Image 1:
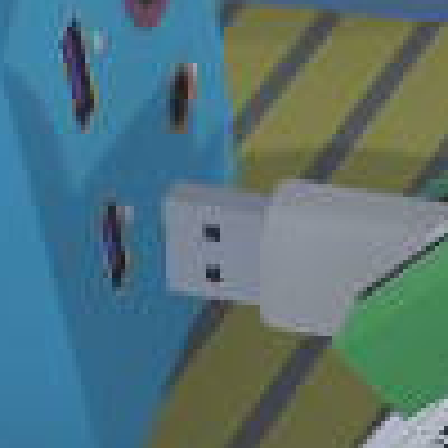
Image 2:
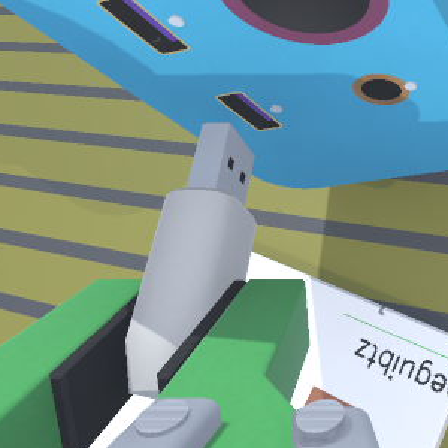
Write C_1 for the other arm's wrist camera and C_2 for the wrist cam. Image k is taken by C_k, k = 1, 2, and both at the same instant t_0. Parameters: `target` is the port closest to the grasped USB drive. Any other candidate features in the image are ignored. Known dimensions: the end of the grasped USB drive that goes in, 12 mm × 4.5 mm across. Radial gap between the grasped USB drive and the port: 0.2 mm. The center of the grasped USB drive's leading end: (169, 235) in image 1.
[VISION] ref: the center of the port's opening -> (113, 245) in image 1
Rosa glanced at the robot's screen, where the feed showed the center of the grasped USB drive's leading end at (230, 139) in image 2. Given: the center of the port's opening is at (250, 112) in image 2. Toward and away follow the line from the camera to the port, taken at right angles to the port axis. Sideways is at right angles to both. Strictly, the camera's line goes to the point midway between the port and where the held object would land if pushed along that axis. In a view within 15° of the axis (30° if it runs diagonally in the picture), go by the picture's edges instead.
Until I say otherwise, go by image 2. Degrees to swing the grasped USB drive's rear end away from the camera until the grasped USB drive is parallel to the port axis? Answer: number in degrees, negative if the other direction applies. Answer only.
0
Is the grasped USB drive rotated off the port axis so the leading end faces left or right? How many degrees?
0°
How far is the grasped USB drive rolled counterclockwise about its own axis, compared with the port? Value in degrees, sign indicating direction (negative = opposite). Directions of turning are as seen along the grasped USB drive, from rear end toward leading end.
-16
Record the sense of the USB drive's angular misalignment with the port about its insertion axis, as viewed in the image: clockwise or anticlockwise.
clockwise
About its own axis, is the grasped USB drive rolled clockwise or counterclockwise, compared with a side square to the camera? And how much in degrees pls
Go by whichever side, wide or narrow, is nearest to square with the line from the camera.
25° counterclockwise
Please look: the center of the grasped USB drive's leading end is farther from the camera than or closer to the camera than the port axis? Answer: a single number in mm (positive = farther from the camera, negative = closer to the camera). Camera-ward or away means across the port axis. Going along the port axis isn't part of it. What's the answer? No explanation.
-2.4
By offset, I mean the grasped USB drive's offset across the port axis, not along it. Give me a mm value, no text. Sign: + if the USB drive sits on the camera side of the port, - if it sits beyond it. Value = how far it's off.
2.4
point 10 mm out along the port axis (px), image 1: (197, 258)
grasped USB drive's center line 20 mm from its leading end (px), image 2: (202, 257)
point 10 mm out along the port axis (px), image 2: (239, 163)
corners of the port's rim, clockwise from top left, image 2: (216, 96), (241, 92), (281, 126), (258, 130)
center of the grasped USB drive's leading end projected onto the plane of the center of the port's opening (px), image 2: (238, 103)
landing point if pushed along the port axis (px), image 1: (109, 225)
